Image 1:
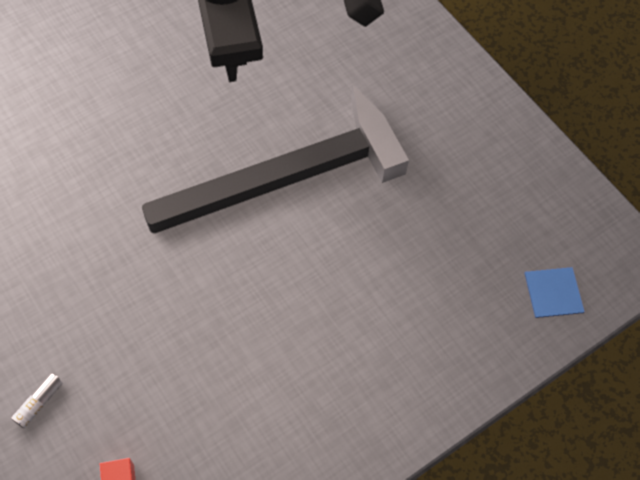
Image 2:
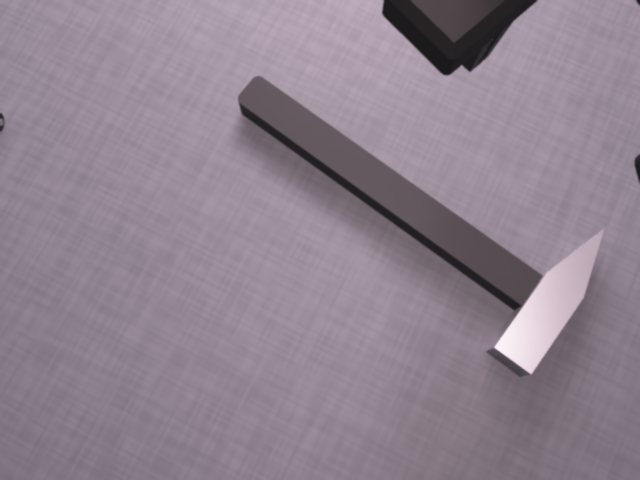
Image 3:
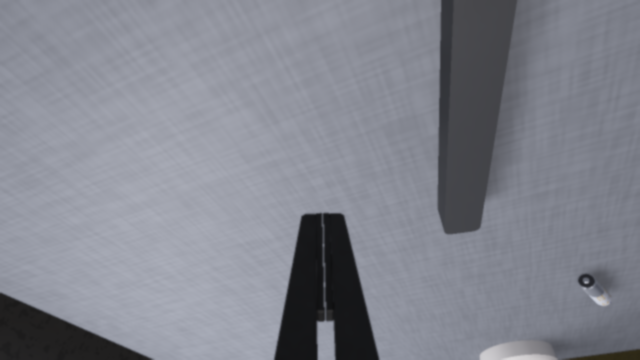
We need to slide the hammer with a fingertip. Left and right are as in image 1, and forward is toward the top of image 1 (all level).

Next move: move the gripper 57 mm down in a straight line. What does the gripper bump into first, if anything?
Nothing
